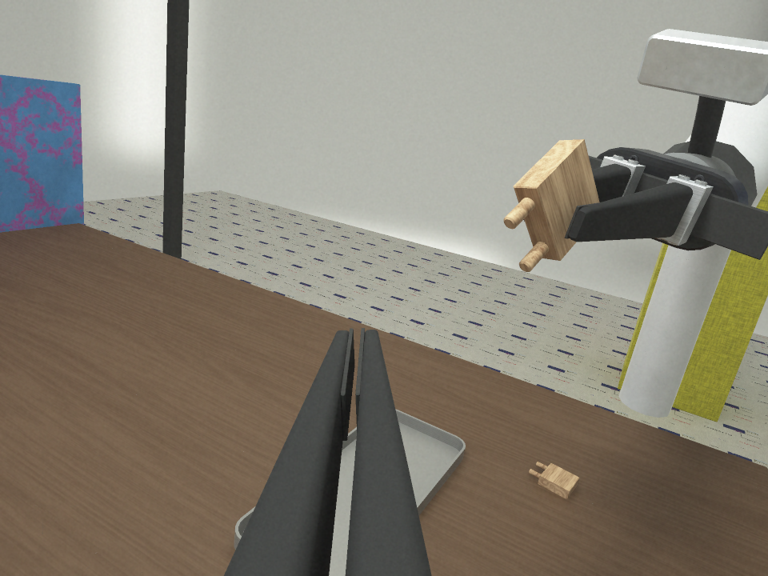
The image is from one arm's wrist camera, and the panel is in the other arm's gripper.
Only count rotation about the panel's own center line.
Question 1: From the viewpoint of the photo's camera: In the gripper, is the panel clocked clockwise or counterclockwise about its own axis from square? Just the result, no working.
counterclockwise
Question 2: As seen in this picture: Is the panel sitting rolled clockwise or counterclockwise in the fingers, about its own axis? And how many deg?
counterclockwise, 20°
